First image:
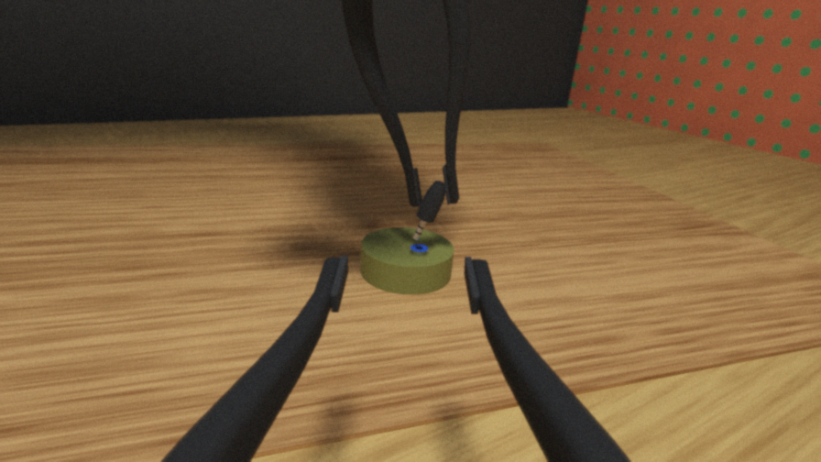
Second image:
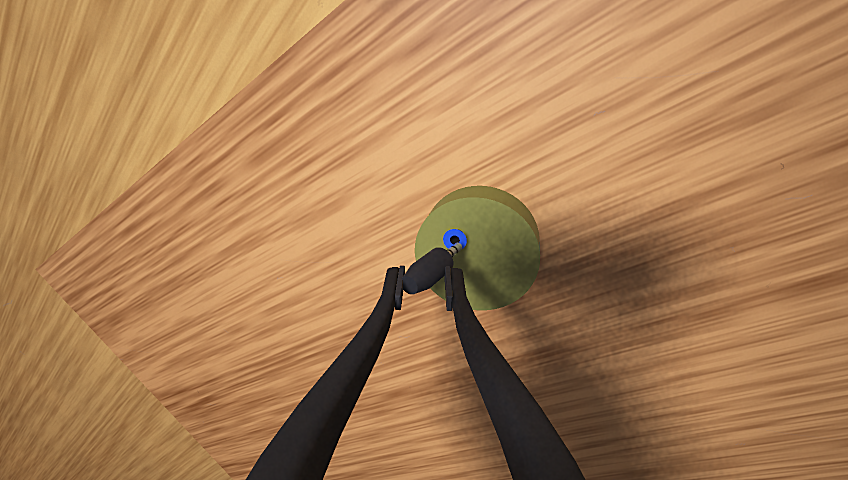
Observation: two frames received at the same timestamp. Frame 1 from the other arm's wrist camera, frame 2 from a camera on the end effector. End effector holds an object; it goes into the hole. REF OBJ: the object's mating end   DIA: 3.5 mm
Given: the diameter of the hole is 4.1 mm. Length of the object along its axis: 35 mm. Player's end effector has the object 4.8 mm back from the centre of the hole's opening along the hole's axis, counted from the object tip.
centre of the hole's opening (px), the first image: (419, 248)
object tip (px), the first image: (415, 239)
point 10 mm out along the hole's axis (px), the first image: (420, 231)
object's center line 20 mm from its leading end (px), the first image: (429, 208)
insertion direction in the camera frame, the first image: [-0.07, 0.92, 0.39]
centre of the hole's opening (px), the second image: (454, 240)
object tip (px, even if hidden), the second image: (458, 246)
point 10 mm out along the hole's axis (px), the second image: (450, 250)
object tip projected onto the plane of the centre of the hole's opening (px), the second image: (460, 241)
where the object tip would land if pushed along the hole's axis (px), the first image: (414, 247)
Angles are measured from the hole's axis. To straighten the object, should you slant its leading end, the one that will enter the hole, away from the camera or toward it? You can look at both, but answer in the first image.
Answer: toward
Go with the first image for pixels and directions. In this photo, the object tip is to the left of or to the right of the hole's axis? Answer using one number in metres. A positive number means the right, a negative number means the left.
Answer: -0.0025
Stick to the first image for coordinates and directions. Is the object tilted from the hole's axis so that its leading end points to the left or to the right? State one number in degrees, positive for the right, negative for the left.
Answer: -18
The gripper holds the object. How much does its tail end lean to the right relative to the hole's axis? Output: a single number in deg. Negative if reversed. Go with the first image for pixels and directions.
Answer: 18
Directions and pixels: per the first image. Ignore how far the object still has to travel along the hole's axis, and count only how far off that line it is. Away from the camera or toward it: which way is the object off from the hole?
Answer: away
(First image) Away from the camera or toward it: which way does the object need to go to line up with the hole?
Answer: toward
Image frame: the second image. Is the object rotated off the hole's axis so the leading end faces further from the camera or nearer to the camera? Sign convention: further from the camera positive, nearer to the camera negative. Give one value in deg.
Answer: -6
